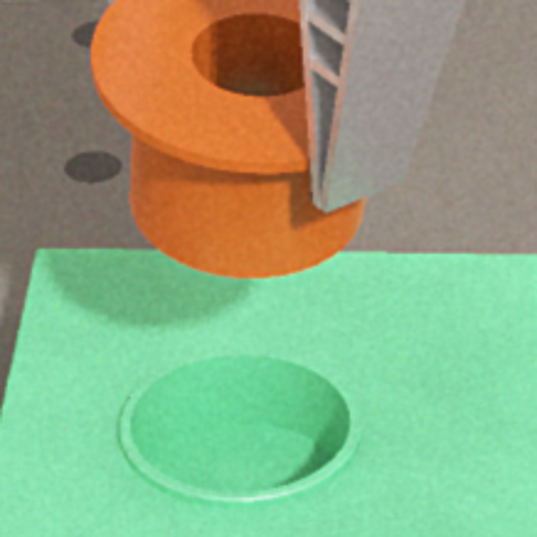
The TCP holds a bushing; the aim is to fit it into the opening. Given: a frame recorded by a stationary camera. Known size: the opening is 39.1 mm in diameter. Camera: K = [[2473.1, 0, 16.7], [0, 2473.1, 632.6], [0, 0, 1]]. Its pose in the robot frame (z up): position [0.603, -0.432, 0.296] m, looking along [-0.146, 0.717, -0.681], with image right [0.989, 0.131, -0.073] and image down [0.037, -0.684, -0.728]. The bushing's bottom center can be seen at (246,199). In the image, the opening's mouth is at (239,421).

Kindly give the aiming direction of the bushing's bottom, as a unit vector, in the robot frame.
[-0.08, 0.12, -0.99]
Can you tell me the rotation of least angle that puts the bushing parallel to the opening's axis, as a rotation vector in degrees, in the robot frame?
[-7, -5, 0]
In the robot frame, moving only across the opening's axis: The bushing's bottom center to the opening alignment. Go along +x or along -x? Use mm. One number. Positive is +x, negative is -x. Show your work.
Move right ≈ -1.6 mm, along [1.00, 0.07, 0.00]
Move farther from the camera ≈ -1.3 mm, along [-0.07, 1.00, 0.00]
x: -1.6 × 1.0 + -1.3 × -0.07 = -1.5 mm
Final answer: -1.5
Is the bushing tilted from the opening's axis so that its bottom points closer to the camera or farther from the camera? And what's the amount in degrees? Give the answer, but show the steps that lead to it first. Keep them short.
If it were straight, the bushing would be seen about 57° from end-on
It's seen about 50° from end-on
Its back end leans 57 - 50 = 7° closer to the camera, so its bottom points farther from the camera
Final answer: 7° farther
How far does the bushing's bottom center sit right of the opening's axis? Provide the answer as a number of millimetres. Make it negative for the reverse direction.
+1.6
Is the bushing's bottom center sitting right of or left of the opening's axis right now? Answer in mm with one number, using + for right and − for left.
+1.6
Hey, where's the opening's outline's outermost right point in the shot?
(350,419)
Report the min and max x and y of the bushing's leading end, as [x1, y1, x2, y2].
[129, 124, 363, 278]
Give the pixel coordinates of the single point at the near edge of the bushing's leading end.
(246,278)
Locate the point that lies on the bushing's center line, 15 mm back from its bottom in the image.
(252,127)
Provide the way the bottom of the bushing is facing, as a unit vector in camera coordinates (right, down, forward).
[0.01, 0.64, 0.77]
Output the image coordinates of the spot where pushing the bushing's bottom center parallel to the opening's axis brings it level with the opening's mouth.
(249,416)
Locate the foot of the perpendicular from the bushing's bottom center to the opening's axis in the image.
(236,203)
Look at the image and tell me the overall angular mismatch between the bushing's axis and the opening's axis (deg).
8
